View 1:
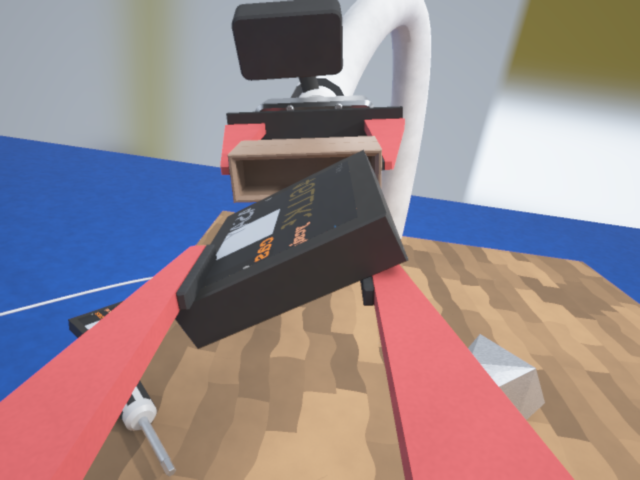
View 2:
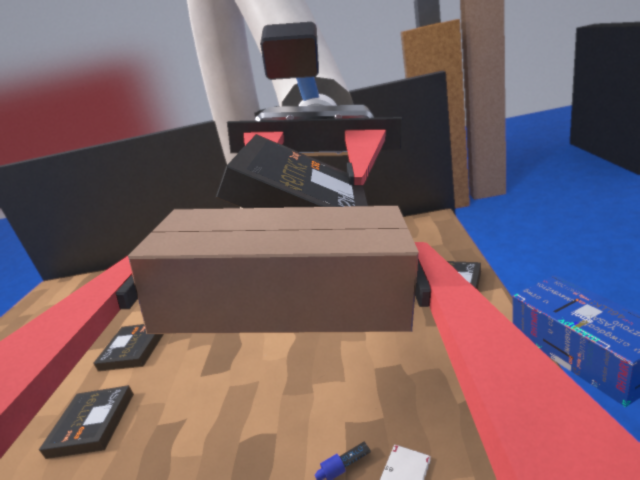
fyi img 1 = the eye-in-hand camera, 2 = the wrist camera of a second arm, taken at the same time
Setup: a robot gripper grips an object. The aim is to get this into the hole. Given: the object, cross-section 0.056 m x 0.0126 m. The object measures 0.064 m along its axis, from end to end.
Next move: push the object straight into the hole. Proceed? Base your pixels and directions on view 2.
No. Roll the object 25 degrees clockwise, as seen from its rear end. Then guide it straight in.

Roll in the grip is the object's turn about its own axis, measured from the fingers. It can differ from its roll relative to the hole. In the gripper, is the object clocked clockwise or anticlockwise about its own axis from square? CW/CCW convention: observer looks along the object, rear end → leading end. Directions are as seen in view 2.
Anticlockwise

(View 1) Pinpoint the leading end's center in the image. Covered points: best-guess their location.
[301, 198]

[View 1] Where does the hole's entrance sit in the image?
[305, 177]

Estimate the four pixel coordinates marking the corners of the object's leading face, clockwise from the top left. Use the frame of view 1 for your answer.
[229, 216], [362, 150], [376, 179], [245, 241]

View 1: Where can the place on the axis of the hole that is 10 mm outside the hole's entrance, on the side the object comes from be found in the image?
[304, 183]

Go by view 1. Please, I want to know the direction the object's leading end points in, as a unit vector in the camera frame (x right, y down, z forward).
[0.02, -0.41, 0.91]

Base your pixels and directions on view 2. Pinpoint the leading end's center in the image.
[295, 212]

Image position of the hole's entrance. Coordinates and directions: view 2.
[287, 240]

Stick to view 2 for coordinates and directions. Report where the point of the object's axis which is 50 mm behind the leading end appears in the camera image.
[303, 175]

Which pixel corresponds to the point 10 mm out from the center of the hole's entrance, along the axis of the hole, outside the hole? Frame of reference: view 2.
[290, 228]

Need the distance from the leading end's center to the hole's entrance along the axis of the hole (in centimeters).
2.65 cm

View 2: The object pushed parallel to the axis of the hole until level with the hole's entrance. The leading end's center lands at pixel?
[288, 242]

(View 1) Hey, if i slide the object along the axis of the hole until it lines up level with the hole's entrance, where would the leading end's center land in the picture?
[305, 178]
